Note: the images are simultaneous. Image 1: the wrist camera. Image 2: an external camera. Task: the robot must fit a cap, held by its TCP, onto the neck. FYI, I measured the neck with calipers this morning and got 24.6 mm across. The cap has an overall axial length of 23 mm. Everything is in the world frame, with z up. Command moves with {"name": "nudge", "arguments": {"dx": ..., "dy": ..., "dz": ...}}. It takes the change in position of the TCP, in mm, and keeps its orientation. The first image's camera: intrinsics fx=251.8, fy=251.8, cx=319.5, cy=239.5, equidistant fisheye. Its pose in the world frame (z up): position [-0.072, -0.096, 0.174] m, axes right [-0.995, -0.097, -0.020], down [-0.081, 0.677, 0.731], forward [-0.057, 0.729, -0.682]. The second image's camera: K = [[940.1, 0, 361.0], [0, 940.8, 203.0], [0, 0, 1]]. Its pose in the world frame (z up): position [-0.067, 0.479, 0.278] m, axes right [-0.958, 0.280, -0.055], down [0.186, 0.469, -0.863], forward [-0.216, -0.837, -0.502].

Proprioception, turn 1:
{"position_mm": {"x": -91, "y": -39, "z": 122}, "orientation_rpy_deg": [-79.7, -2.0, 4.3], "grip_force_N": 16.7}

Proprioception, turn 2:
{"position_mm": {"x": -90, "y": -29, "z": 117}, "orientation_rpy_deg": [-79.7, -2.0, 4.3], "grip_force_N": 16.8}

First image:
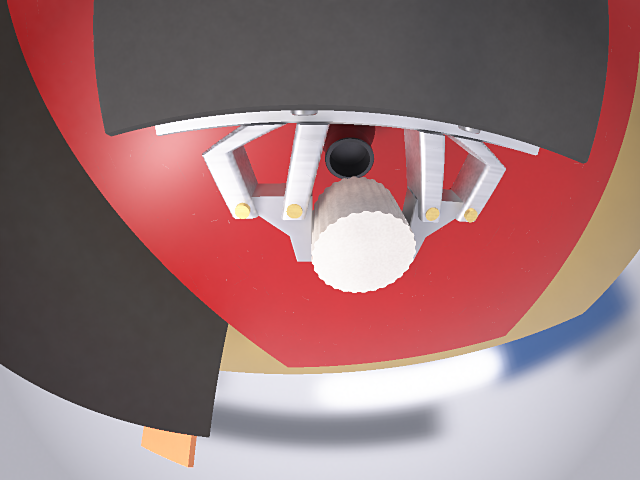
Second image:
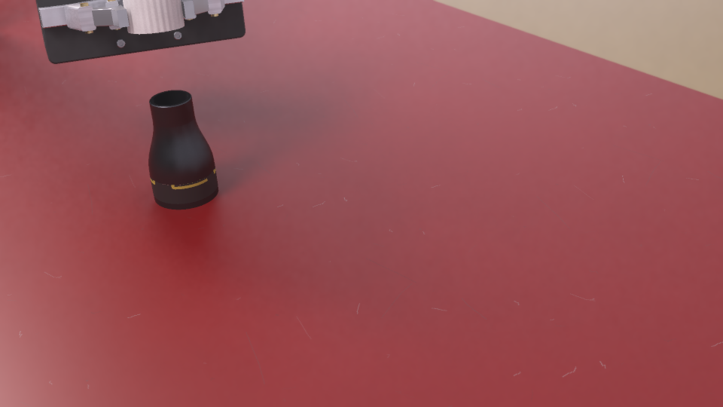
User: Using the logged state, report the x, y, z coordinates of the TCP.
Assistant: {"x": -90, "y": -29, "z": 117}
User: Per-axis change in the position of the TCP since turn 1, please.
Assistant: {"x": 1, "y": 10, "z": -5}
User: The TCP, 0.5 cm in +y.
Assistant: {"name": "nudge", "arguments": {"dx": 0, "dy": 5, "dz": 0}}
